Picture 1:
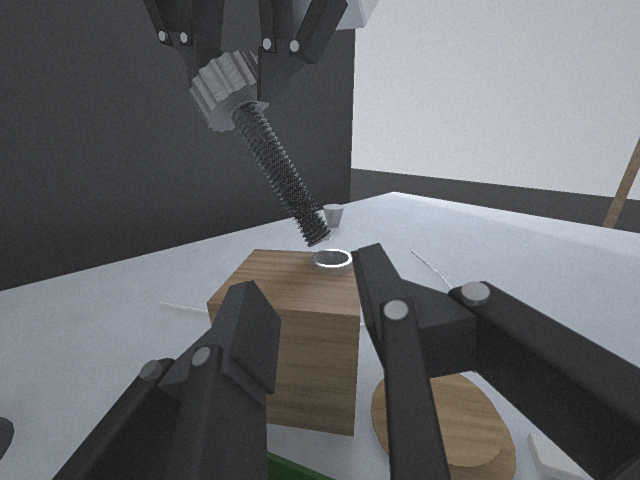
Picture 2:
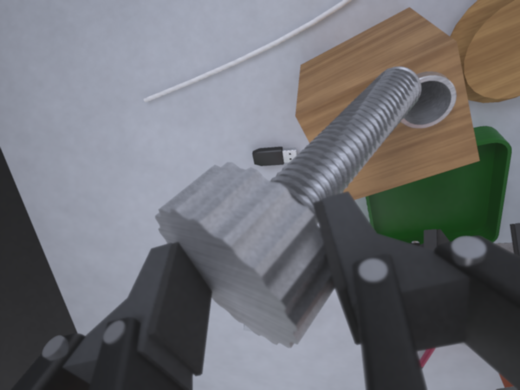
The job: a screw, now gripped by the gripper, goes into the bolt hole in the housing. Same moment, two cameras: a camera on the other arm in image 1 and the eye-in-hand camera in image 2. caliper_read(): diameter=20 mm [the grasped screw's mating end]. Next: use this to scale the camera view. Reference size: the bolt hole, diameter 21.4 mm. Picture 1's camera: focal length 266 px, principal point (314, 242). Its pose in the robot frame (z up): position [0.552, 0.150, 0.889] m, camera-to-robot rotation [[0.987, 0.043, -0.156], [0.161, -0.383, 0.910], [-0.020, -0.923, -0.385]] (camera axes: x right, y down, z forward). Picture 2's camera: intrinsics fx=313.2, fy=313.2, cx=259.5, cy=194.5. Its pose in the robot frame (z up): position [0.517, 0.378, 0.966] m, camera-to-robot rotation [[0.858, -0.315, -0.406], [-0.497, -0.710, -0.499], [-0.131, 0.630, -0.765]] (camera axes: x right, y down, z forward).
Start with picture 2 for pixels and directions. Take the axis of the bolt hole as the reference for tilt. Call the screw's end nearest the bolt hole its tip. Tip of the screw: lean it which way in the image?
Left

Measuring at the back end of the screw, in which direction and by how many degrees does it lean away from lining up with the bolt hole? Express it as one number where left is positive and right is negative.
+31°

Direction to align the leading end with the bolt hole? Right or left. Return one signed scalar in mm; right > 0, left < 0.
15.3

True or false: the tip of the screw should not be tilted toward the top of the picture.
True

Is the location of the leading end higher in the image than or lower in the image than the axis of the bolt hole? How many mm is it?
8.6 mm higher

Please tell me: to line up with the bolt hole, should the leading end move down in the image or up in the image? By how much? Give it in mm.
8.6 mm down
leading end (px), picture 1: (320, 240)
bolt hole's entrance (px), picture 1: (331, 257)
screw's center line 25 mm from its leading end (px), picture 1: (301, 207)
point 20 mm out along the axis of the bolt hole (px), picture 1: (331, 226)
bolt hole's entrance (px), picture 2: (425, 103)
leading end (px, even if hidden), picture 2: (398, 87)
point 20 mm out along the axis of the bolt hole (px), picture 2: (438, 123)
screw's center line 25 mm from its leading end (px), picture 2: (373, 114)
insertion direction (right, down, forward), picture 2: [0.13, -0.63, 0.77]
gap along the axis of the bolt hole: 5.0 mm
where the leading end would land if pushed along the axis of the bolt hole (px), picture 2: (396, 83)
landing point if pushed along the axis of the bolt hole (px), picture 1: (320, 247)

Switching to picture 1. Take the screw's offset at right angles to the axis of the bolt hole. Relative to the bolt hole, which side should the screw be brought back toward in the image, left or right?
Right

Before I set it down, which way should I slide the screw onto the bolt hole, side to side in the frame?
Right
